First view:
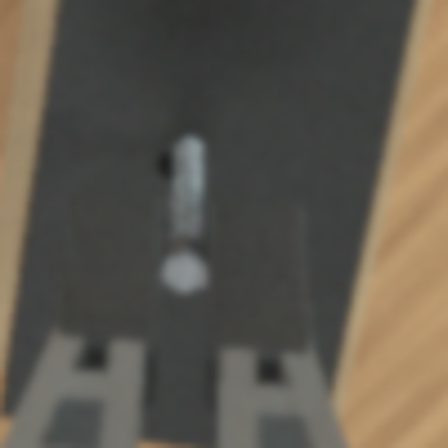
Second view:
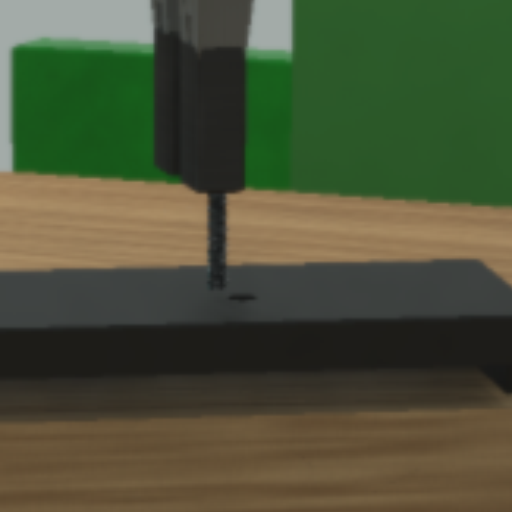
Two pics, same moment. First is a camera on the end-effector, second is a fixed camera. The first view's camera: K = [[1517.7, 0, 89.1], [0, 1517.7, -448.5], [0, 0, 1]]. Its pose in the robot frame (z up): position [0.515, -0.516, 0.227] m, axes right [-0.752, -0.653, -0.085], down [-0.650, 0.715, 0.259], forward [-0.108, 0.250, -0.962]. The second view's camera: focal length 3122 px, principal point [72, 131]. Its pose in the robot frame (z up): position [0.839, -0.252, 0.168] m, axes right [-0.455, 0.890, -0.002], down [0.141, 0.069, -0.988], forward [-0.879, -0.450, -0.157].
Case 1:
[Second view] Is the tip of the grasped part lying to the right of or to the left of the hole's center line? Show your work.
Leading end at [216, 288], hole at [242, 297]
Gap along the axis ≈ 1.1 mm
Pushed straight in, it lands at [216, 296]
Its miss has a component of 25.5 px to the left
Scale that way ≈ 7.06 px/mm
Offset = 25.5 / 7.06 = 3.6 mm
Answer: left

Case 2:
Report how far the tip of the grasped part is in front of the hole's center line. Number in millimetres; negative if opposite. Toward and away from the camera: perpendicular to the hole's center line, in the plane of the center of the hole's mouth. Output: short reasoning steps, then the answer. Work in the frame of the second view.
The second view: leading end at [216, 288], hole at [242, 297]
The first view: leading end at [188, 149], hole at [172, 166]
Let g be the gap along the axis, d the offset away from the second view's camera, and s the offset to the right in the second view
s ≈ -3.6 mm
In the second view it looks 1.3 mm out along the axis: 0.98 g + 0.21 d = 1.3
In the first view it looks 1.7 mm across the axis (right is positive): 0.97 d - 0.26 s = 1.7
Solving: g = 1.2 mm, d = 0.8 mm
Answer: -0.8
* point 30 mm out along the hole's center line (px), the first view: [162, 366]
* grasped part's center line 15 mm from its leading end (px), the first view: [185, 240]
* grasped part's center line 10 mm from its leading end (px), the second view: [217, 219]
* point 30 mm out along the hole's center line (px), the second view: [243, 89]
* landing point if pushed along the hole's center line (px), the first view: [188, 143]
